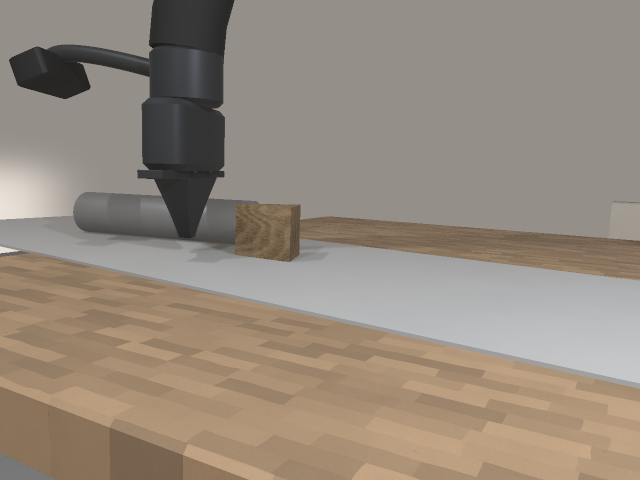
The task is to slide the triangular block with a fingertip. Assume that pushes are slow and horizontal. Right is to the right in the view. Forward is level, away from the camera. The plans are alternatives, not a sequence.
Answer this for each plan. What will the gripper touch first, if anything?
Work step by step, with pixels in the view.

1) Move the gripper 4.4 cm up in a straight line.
Path of the gripper's tip: (187, 237) to (187, 183)
Height above the table: 1.2 cm to 5.6 cm
Nothing is in the way.
Answer: Nothing

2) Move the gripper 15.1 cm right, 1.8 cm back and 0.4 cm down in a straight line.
Path of the gripper's tip: (187, 237) to (372, 250)
Height above the table: 1.2 cm to 0.9 cm
After 3.3 cm, a finger hits the triangular block at (236, 203).
Answer: The triangular block
